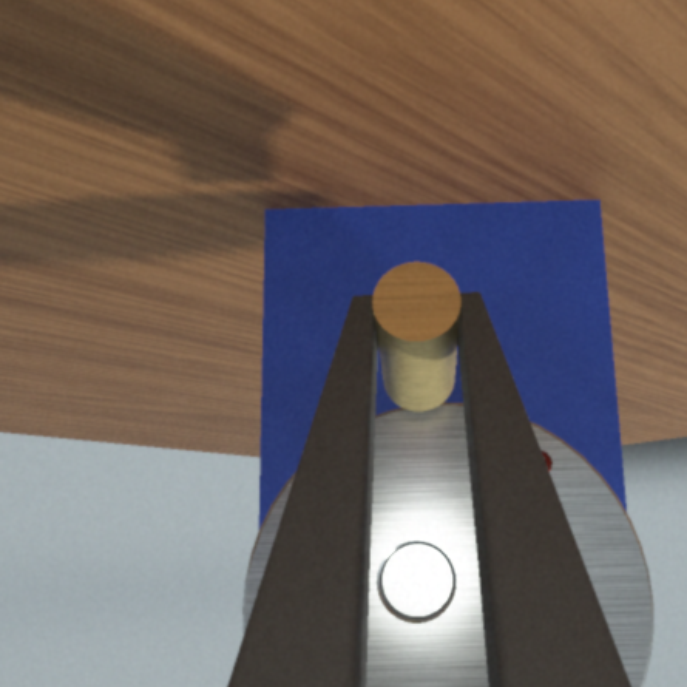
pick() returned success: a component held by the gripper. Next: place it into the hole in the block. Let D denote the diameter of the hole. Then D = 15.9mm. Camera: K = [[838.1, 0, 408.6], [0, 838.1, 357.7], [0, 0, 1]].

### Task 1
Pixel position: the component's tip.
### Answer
(418, 377)

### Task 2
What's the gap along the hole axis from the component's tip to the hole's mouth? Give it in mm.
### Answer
Hard to tell when looking along the axis: roughly 0 to 11 mm. A look from the side would help.

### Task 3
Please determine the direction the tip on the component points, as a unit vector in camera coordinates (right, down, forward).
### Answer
[0.02, 0.38, 0.93]

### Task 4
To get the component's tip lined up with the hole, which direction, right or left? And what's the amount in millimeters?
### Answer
0.6 mm left

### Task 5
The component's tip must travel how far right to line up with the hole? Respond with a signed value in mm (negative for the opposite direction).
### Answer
-0.6

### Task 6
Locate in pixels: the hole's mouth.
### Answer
(416, 581)

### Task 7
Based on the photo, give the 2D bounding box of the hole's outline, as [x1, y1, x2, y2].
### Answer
[379, 543, 454, 620]

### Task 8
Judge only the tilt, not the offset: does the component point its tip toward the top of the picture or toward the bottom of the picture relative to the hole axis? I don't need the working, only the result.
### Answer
Down

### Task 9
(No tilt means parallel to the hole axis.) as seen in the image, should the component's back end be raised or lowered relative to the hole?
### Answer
it should be lowered.

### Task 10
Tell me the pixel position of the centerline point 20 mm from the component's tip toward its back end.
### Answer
(417, 341)

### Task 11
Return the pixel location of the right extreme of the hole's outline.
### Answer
(454, 581)

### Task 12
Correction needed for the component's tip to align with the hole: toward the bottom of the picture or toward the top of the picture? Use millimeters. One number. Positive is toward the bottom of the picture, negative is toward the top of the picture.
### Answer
+43.2

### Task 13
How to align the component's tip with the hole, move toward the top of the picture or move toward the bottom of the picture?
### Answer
Down

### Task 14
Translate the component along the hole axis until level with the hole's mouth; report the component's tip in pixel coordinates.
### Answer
(419, 381)

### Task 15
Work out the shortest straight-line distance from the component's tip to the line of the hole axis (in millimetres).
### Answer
43.2
